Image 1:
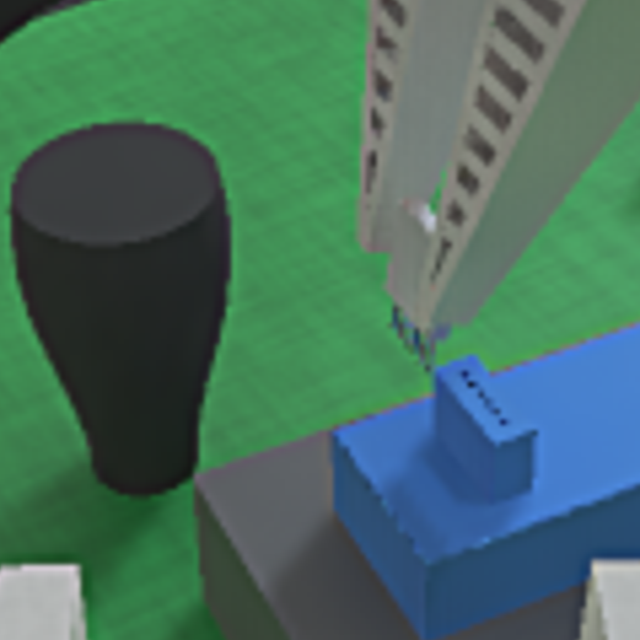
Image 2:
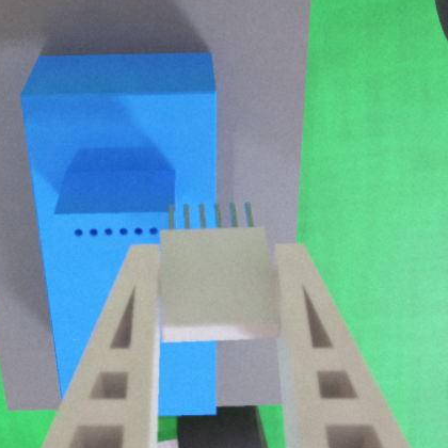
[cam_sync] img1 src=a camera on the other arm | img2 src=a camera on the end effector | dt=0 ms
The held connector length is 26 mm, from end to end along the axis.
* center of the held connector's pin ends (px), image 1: (410, 349)
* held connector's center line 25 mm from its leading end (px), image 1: (430, 224)

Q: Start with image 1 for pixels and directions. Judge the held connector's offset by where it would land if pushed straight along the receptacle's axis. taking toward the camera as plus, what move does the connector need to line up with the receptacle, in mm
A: +11.2 mm

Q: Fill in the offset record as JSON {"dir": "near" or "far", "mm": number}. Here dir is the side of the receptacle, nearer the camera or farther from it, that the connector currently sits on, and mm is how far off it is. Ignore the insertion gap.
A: {"dir": "far", "mm": 11.2}

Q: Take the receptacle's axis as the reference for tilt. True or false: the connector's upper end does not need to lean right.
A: true

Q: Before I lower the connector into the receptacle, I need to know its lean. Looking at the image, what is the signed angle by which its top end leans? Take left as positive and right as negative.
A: -7°
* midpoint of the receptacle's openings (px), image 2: (115, 232)
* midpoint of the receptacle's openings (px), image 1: (484, 398)
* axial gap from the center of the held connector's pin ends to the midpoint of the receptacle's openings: 0.4 mm

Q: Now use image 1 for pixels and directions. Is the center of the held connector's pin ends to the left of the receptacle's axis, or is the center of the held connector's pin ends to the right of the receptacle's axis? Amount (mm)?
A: left, 12.4 mm

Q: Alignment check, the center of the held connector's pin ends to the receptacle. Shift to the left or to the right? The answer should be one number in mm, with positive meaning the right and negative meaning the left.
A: 12.4
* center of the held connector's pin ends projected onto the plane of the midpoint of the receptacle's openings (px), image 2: (209, 204)

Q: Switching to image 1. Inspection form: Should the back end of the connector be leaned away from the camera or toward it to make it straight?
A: The back end should be leaned 5° toward the camera.

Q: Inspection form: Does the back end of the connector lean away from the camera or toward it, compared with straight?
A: The back end leans 5° away from the camera.
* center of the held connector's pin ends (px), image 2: (209, 205)
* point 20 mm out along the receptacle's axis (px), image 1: (487, 303)
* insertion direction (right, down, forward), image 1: [0.04, 0.80, 0.60]
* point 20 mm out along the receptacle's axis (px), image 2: (104, 314)
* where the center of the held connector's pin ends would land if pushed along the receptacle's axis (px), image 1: (410, 350)
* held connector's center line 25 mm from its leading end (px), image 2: (220, 329)

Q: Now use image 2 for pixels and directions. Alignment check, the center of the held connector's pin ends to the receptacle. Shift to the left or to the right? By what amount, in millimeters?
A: left, 15.5 mm

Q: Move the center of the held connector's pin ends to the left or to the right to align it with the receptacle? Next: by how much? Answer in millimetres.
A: left, 15.5 mm
